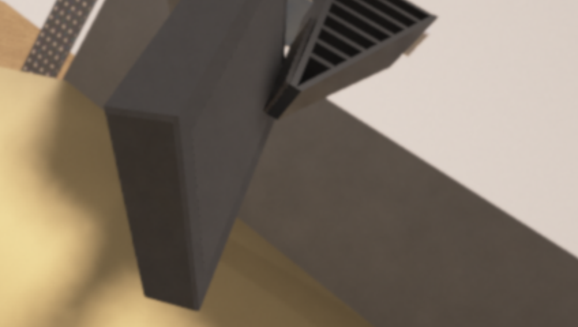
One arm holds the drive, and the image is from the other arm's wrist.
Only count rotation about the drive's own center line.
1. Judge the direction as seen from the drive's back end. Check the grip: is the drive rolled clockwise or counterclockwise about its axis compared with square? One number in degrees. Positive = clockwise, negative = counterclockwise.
29
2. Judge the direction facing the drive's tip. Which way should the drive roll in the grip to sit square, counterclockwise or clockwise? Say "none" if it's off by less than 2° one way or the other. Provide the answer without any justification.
Clockwise
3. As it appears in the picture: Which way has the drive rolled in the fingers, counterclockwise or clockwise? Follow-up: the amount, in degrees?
29° counterclockwise
